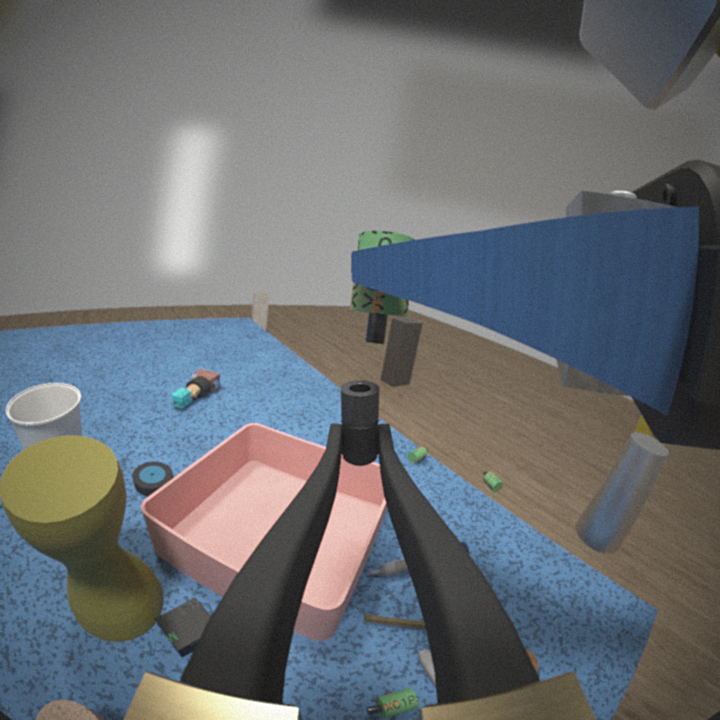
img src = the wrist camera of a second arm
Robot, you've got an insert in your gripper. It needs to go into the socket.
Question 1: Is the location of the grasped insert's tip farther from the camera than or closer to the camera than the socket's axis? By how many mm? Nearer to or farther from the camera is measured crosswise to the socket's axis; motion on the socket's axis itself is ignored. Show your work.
Tip at (374, 342), socket at (359, 387)
Gap along the axis ≈ 12.5 mm
Pushed straight in, it lands at (374, 384)
Its miss has a component of 3.1 px farther from the camera
Scale that way ≈ 1.43 px/mm
Offset = 3.1 / 1.43 = 2.2 mm
Answer: Farther, 2.2 mm
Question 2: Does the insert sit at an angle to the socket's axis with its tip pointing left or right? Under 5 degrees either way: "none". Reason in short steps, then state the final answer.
Tip at (374, 342)
20 mm back along its center line: (383, 270)
If it were straight, that would be at (375, 269)
The difference has a component of 8.7 px right
At about 3.75 px/mm, that's 8.7 / 3.75 = 2.3 mm
Its tail end leans asin(2.3 / 20) = 7° that way, so its tip points left
Answer: Left
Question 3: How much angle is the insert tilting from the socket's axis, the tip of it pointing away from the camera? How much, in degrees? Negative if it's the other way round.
-13
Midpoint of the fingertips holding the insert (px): (371, 264)
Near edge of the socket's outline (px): (359, 392)
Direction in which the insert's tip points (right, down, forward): [-0.12, 0.99, 0.12]
